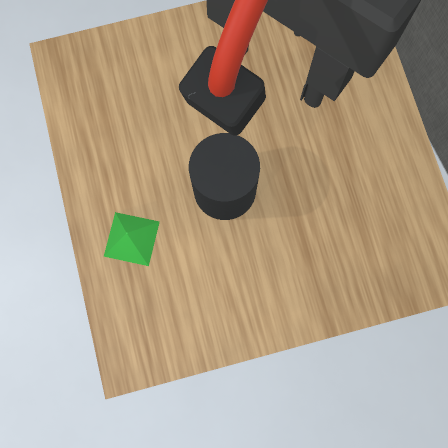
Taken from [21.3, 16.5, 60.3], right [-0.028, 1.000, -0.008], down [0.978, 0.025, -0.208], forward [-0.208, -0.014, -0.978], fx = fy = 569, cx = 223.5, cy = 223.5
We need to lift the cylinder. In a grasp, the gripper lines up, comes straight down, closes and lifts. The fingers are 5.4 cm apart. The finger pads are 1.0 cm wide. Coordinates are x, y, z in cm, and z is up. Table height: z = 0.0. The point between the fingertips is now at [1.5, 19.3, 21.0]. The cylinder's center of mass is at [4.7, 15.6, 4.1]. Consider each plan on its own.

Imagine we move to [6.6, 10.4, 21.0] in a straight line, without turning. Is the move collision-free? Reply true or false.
true

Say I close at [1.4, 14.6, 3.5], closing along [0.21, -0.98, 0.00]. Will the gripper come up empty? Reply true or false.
true

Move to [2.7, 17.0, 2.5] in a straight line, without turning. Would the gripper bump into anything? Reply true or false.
true

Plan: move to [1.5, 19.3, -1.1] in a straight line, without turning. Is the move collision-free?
No

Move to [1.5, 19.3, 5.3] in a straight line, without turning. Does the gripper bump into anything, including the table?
No.
